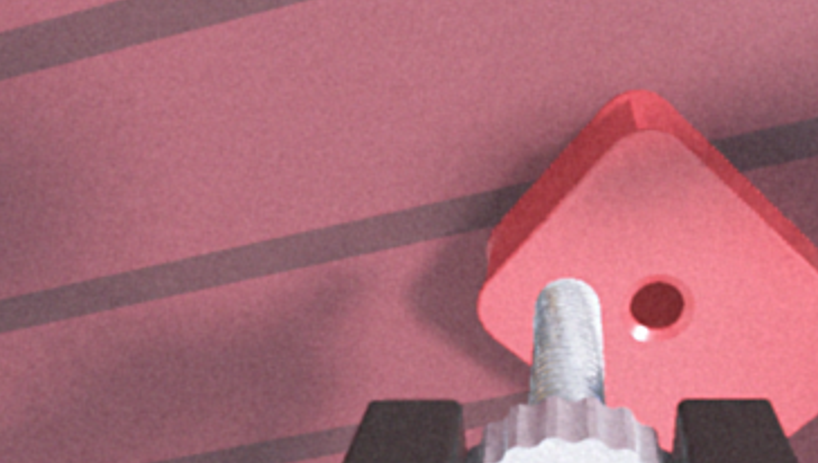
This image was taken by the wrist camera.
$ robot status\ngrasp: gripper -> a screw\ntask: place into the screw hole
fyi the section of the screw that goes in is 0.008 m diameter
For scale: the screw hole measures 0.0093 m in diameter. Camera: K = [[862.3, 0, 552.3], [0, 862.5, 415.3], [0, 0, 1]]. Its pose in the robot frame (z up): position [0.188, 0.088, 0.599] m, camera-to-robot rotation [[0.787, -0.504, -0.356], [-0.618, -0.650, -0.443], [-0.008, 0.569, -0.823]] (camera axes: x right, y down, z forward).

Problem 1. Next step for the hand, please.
Tilt the screw's rear end 2° to the near side, pivoting on its tip. Move the screw 12.5 mm right and 20.8 mm to the far side. Then push it straight in.
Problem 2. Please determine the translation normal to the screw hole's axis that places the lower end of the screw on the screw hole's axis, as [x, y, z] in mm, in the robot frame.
[0.6, -24.2, 0.0]
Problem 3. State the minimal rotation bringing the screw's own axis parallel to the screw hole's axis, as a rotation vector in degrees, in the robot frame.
[-2, 1, 0]
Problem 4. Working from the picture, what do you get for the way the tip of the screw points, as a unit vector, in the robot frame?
[0.03, 0.03, -1.00]
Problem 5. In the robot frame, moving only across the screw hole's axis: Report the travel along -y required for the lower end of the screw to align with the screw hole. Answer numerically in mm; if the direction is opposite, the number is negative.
+24.2
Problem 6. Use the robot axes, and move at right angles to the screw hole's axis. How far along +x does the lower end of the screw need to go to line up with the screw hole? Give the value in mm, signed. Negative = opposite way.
+0.6
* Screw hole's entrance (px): [657, 308]
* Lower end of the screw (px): [566, 306]
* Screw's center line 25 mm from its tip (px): [568, 436]
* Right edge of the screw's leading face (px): [598, 302]
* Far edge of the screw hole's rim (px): [659, 333]
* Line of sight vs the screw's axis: 30°
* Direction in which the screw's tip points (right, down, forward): [0.01, -0.60, 0.80]
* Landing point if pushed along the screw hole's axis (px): [565, 199]
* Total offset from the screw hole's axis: 24.2 mm
